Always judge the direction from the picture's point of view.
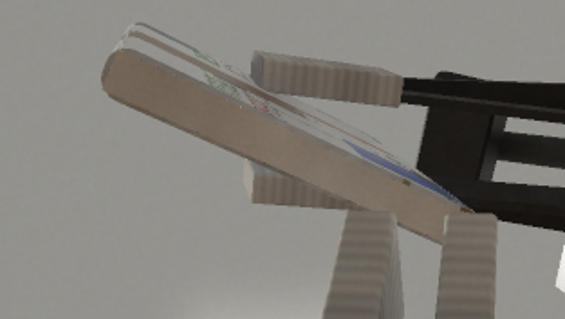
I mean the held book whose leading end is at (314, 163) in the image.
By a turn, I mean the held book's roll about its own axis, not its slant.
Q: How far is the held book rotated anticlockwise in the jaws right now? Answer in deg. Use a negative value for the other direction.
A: -19

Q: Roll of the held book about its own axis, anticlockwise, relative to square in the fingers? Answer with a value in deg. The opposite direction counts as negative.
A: -19
